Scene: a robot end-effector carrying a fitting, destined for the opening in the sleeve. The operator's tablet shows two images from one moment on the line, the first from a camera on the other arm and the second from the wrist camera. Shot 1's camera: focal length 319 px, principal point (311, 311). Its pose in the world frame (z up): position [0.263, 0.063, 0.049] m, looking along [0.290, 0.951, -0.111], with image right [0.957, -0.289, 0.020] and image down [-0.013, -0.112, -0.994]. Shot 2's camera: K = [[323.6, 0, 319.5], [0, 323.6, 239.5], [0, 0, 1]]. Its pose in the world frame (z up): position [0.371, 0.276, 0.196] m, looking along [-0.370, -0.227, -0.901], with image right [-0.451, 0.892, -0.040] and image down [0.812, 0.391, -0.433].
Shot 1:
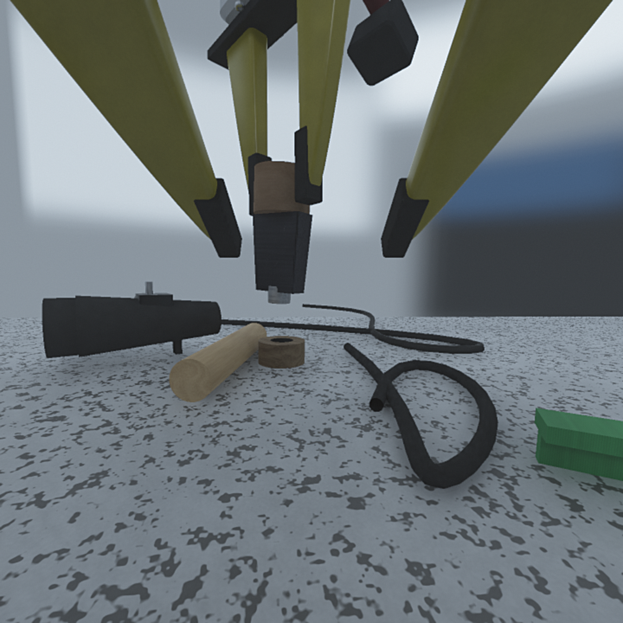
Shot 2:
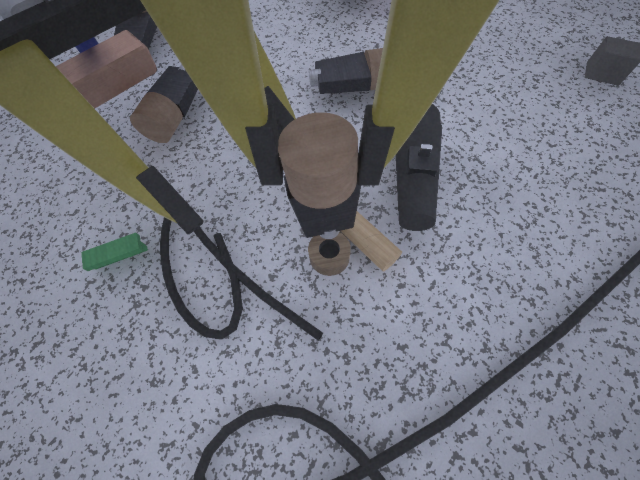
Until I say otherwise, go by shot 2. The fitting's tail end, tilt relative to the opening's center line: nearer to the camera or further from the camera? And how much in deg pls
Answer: further, 0.2°
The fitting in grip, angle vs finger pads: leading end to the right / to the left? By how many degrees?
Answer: right, 4.7°
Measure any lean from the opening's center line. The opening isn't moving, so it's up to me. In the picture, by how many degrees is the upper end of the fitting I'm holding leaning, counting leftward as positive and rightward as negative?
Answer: 2.4°
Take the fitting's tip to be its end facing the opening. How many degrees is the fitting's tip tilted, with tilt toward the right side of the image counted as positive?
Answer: 2.4°
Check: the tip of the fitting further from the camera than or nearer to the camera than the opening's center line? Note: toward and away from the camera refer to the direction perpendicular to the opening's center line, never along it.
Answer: further
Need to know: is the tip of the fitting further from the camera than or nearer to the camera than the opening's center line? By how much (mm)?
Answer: further, 2.2 mm
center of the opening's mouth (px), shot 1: (281, 340)
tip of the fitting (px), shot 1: (279, 302)
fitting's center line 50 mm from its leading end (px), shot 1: (282, 209)
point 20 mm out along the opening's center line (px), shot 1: (282, 304)
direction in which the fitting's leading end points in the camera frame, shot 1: [-0.05, 0.99, 0.14]
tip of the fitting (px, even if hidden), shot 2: (328, 229)
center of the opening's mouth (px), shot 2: (329, 248)
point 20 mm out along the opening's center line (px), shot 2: (328, 234)
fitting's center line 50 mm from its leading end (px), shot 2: (321, 175)
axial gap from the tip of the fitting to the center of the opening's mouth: 21.3 mm
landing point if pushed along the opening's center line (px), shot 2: (329, 245)
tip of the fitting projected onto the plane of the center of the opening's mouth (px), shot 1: (278, 340)
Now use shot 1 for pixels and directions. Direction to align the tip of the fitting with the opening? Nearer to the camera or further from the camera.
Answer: further
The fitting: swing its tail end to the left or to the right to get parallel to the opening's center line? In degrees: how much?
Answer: left, 1.4°
